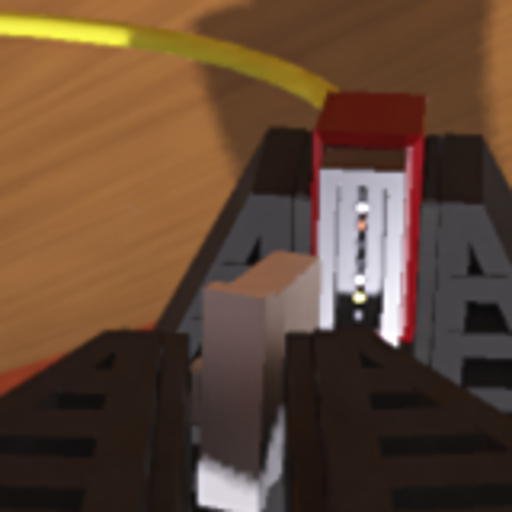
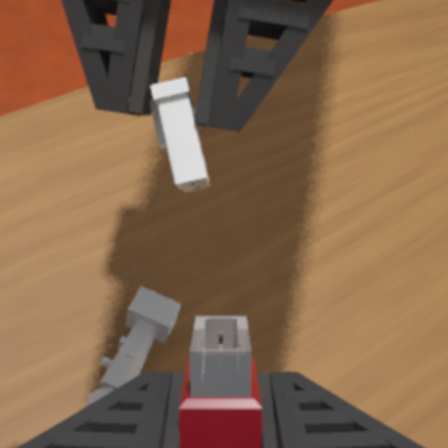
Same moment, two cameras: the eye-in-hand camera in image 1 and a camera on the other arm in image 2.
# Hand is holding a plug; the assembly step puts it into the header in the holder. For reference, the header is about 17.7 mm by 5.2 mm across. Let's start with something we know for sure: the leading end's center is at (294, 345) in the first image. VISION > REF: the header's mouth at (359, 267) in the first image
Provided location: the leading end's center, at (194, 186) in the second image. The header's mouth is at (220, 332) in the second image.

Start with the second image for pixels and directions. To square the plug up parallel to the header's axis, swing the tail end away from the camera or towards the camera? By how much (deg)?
towards, 6.4 deg

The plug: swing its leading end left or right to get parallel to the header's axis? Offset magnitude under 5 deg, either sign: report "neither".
left

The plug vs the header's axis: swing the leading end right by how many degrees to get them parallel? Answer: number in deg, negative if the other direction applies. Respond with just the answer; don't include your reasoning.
-12.8

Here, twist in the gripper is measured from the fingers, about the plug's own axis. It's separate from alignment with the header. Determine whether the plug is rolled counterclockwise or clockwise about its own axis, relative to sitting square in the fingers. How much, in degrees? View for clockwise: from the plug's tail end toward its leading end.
clockwise, 2.1 deg

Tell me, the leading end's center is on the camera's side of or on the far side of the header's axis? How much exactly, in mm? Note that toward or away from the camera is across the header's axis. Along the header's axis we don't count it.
far side, 1.9 mm
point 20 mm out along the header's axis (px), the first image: (342, 357)
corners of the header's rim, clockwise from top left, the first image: (335, 185), (388, 187), (381, 346), (331, 344)
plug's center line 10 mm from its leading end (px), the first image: (252, 385)
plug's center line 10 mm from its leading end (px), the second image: (180, 122)
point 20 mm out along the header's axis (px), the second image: (221, 200)
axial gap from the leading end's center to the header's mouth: 21.9 mm
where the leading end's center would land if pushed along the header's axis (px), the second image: (194, 328)
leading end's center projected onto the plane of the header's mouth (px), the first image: (320, 249)

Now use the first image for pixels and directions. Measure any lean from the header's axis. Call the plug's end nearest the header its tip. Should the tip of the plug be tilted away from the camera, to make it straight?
No

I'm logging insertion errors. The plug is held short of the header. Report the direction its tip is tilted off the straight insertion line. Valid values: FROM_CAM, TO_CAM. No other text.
FROM_CAM
